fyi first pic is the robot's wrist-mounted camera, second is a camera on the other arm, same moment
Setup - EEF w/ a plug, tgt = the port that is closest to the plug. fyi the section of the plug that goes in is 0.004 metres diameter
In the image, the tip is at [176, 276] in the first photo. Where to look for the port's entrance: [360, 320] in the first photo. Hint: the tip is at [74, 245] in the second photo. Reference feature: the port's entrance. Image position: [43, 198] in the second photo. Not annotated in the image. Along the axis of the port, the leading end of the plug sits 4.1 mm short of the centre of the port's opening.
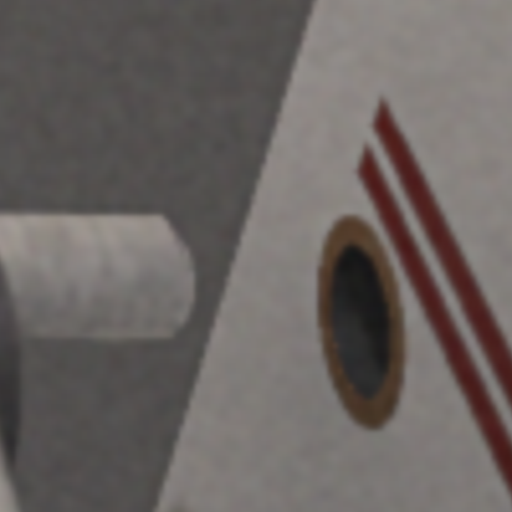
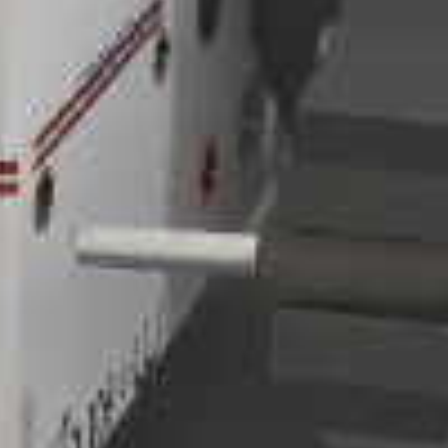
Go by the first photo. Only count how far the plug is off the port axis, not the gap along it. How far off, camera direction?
4.7 mm too far from the camera.
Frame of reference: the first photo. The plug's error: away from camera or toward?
Away from the camera.
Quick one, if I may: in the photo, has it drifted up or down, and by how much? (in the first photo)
Up, 1.2 mm
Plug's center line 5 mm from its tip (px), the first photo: [32, 275]
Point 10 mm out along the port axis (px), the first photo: [49, 313]
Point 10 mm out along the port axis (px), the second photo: [147, 209]
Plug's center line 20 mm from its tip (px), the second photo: [286, 258]
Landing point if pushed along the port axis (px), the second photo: [31, 240]
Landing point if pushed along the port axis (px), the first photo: [298, 279]
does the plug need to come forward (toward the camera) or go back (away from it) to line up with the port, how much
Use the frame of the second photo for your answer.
back, 2.7 mm
